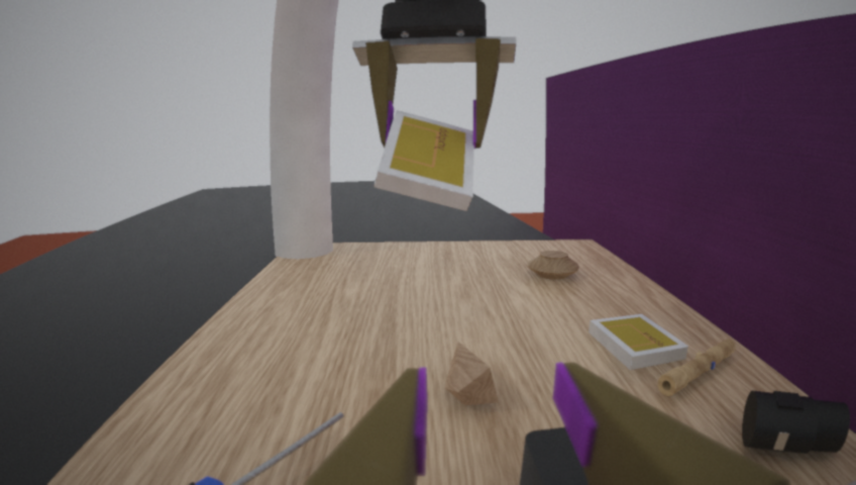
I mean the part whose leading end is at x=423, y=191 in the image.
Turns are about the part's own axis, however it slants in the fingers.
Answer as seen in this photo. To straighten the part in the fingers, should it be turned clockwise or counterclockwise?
Counterclockwise
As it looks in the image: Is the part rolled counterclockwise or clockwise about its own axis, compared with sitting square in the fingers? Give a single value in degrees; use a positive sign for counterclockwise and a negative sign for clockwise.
-18.3
